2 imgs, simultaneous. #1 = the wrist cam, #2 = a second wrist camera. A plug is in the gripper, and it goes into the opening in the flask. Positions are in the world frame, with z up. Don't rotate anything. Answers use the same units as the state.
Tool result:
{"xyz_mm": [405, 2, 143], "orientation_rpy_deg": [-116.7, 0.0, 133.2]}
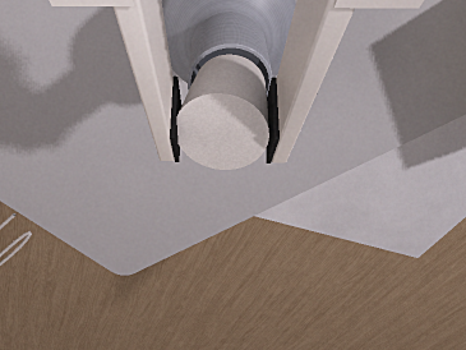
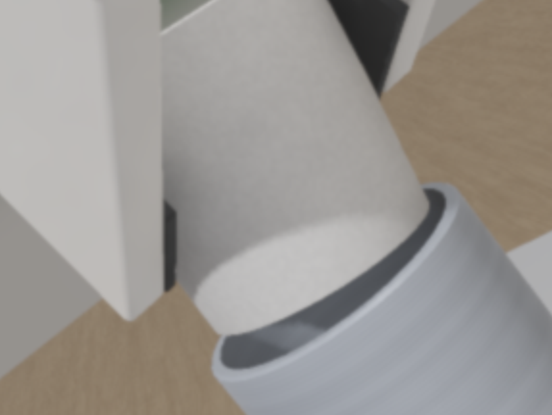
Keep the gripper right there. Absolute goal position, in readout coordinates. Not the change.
[405, 2, 143]
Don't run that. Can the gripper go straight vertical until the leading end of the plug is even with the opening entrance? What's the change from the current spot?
[0, 0, -2]
